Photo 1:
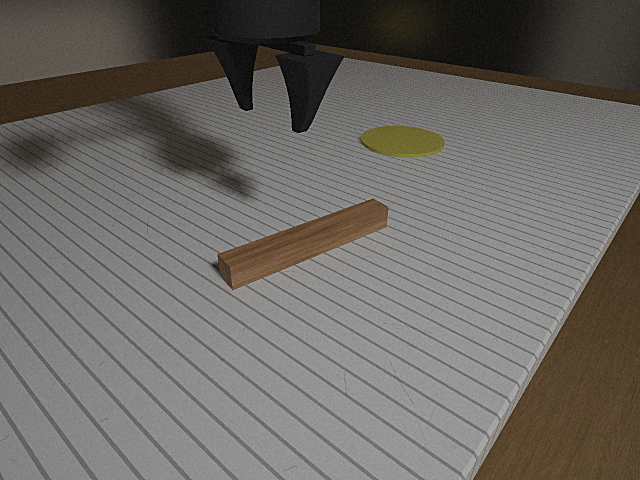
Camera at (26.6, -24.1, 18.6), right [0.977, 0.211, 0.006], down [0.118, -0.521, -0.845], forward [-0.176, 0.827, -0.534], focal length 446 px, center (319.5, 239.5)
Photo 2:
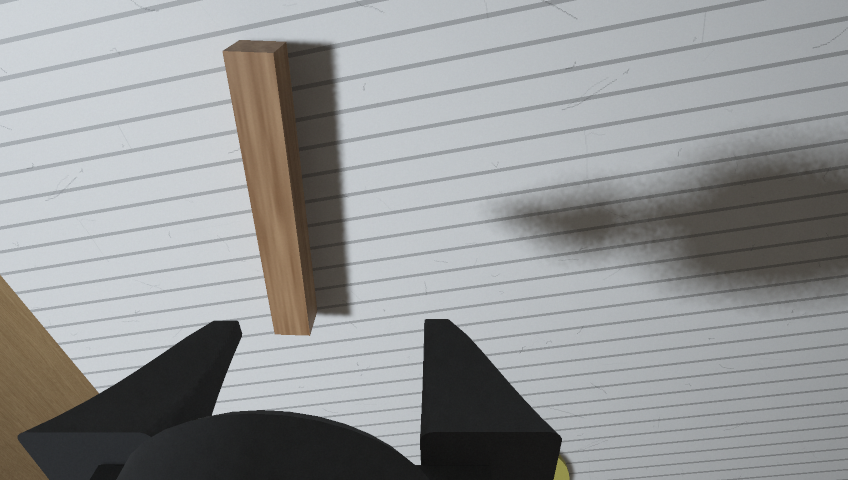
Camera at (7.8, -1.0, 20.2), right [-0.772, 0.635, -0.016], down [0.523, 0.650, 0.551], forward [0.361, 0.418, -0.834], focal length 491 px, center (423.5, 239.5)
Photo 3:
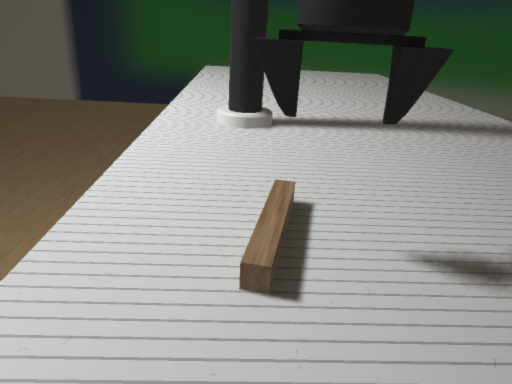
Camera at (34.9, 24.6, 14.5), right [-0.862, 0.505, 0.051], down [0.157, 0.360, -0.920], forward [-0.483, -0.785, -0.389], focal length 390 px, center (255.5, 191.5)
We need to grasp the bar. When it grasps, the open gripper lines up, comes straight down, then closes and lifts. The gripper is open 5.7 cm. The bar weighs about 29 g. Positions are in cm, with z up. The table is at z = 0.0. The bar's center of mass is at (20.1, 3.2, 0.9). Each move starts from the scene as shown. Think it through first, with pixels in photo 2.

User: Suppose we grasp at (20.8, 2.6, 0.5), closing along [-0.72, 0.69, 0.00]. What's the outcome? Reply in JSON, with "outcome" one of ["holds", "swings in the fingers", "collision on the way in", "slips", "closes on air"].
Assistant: Open fingertips: (200, 197) and (324, 206)
Their height above the table: 0.5 cm
Way in: clear.
The fingers overlap it by 1.4 cm from their tips.
Width at the pads: 1.7 cm
Once gripped, the pads press on it head-on.
Weight: about 29 g
Center of mass: (279, 208), 0.0 cm horizontally from the middle of where it's gripped
The pads can hold that.
Answer: {"outcome": "holds"}

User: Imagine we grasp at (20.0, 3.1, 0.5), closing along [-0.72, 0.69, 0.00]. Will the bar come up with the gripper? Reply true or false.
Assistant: Open fingertips: (219, 196) and (344, 205)
Their height above the table: 0.5 cm
Way in: clear.
The fingers overlap it by 1.4 cm from their tips.
Width at the pads: 1.8 cm
Once gripped, the pads press on it head-on.
Weight: about 29 g
Center of mass: (279, 208), 0.1 cm horizontally from the middle of where it's gripped
The pads can hold that.
Answer: true

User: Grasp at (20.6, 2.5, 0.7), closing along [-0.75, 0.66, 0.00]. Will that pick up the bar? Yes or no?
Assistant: Open fingertips: (198, 199) and (324, 204)
Their height above the table: 0.7 cm
Way in: clear.
The fingers overlap it by 1.2 cm from their tips.
Width at the pads: 1.7 cm
Once gripped, the pads press on it head-on.
Weight: about 29 g
Center of mass: (279, 208), 0.2 cm horizontally from the middle of where it's gripped
The pads can hold that.
Answer: Yes
